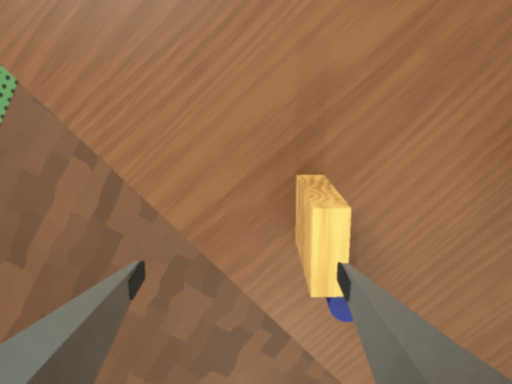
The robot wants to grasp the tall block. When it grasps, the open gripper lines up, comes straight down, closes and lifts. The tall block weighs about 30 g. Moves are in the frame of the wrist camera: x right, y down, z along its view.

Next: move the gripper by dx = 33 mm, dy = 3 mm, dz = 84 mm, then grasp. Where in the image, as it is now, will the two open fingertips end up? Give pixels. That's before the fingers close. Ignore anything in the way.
(245, 244) and (364, 245)

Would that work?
Yes

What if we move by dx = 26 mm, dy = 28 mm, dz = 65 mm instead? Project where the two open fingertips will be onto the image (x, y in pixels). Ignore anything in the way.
(230, 298) and (361, 299)

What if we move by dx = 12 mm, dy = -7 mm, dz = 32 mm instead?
(193, 239) and (348, 240)

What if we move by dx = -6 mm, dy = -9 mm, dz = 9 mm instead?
(137, 240) and (316, 241)
